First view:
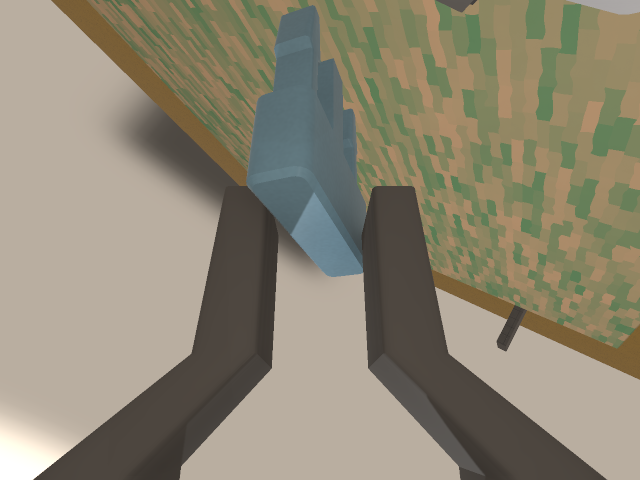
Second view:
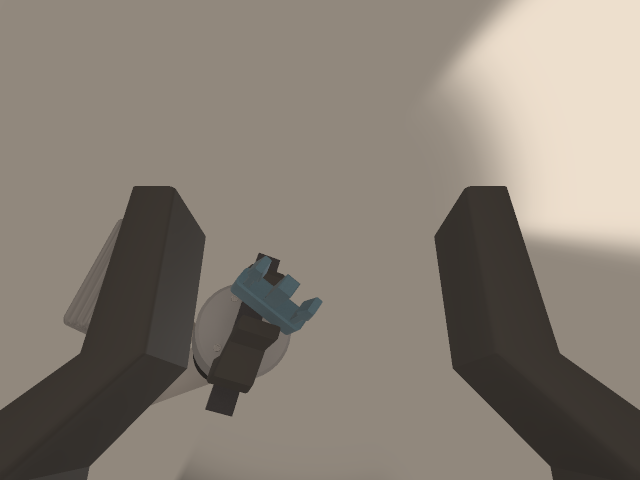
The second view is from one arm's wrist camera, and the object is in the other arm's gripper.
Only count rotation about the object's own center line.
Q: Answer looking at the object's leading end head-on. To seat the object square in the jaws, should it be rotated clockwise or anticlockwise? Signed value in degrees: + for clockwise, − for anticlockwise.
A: -20
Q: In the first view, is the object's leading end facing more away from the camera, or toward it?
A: Away
